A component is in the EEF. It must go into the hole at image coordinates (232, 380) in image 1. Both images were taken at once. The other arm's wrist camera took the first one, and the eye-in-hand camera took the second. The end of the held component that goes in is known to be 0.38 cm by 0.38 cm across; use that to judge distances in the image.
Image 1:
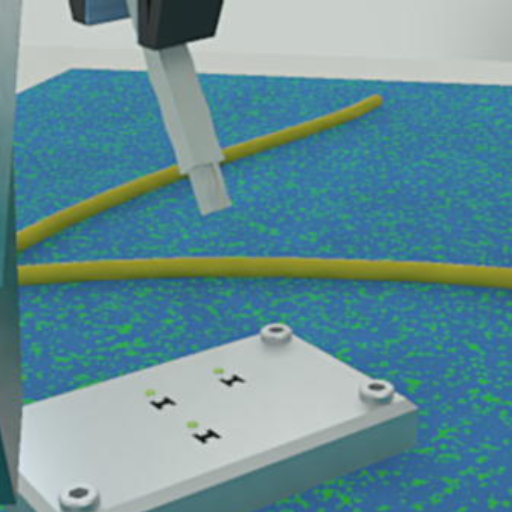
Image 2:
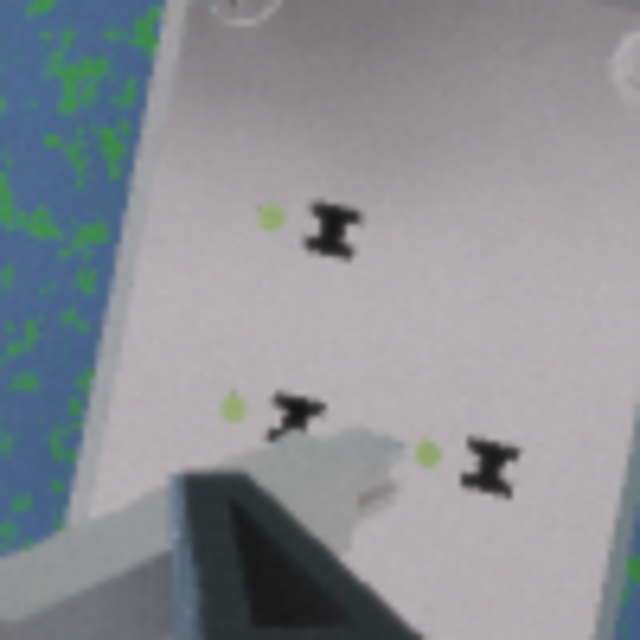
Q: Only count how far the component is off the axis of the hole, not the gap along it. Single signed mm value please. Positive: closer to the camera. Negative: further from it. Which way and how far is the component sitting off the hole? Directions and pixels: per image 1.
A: 6.5
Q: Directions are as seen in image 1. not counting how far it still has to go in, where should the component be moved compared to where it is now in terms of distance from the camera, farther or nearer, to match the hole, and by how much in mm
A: farther, 6.5 mm
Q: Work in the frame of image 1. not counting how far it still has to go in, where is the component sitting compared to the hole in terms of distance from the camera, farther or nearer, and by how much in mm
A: nearer, 6.5 mm
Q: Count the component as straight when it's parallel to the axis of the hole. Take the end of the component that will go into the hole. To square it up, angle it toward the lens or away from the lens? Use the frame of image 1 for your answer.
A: Away from the lens
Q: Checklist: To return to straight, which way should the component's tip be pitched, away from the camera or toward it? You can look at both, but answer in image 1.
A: The tip should be pitched 23° away from the camera.
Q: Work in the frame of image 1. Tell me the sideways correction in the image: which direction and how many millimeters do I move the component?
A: Right, 1.5 mm
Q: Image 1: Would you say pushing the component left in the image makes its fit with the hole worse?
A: Yes
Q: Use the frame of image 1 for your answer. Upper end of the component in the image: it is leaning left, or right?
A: left
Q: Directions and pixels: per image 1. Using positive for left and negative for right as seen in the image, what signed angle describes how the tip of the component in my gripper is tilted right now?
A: -16°
